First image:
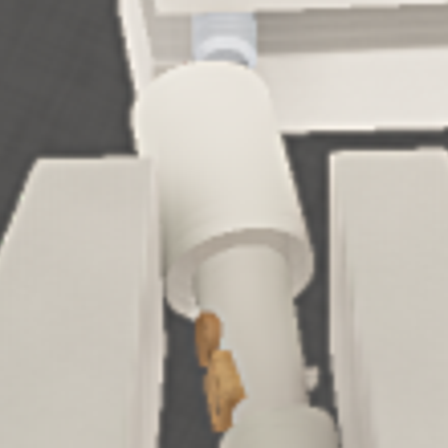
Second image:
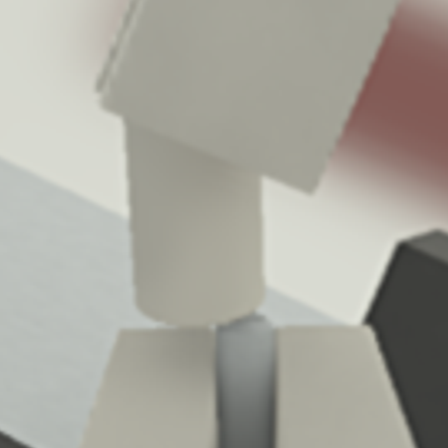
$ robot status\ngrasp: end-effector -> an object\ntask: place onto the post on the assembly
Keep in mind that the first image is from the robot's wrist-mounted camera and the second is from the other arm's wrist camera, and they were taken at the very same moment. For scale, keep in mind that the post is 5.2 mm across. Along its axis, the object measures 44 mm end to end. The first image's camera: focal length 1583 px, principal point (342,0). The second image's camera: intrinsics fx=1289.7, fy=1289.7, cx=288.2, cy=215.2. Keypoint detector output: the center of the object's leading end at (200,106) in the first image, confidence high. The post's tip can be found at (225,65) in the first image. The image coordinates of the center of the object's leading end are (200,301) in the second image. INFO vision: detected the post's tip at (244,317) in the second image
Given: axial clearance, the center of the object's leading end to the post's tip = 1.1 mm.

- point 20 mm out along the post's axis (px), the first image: (226,256)
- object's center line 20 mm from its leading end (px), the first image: (246,303)
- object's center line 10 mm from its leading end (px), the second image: (195,194)
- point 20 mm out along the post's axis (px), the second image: (242,87)
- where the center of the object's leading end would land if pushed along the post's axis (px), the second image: (200,314)
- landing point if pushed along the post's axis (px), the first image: (200,97)

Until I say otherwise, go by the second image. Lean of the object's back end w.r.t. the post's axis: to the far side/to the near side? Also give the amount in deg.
10° to the near side

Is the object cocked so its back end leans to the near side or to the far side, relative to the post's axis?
near side

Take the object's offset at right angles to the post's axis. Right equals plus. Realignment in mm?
3.9 mm

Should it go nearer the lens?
Yes

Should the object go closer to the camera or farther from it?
Closer

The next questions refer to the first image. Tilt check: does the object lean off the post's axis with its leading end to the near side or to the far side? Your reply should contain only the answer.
near side
